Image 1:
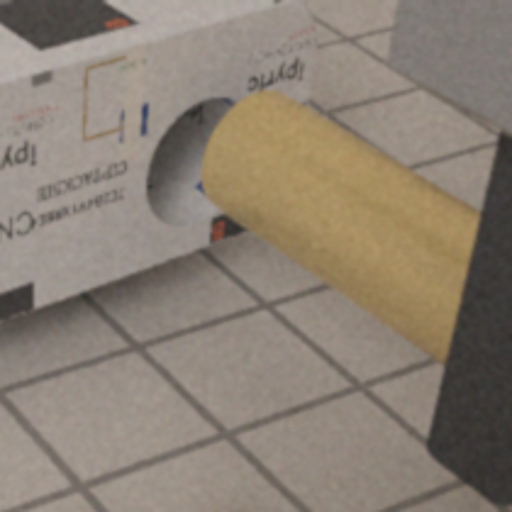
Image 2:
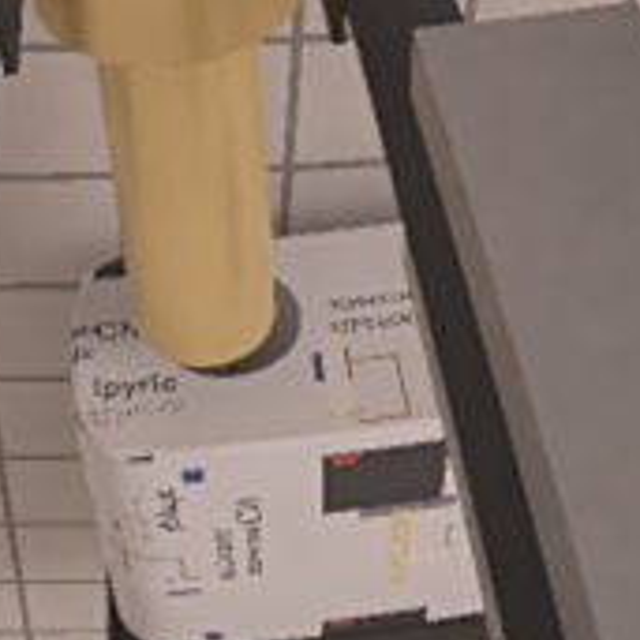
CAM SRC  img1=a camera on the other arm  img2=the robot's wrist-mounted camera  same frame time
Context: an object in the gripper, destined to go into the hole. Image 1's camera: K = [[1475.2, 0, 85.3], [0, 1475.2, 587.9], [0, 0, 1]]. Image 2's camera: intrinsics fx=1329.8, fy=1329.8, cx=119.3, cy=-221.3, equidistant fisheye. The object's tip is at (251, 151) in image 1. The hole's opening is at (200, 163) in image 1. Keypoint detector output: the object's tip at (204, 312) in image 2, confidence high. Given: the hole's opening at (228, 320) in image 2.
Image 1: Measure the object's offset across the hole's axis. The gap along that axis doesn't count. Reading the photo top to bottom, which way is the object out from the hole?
Toward the top
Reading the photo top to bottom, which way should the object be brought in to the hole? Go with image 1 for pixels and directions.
Toward the bottom
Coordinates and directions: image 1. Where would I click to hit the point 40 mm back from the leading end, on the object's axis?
(436, 271)
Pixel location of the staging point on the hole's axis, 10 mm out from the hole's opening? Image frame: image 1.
(240, 190)
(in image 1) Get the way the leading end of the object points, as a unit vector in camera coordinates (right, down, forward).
[-0.58, -0.58, 0.57]
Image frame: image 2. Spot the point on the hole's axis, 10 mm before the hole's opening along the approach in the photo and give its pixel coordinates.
(224, 276)
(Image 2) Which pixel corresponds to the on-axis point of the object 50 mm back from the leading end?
(175, 35)
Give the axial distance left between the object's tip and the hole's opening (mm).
7.8 mm
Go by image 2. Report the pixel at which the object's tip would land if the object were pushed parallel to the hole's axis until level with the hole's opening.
(207, 346)
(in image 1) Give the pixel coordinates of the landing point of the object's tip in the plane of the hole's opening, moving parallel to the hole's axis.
(219, 131)
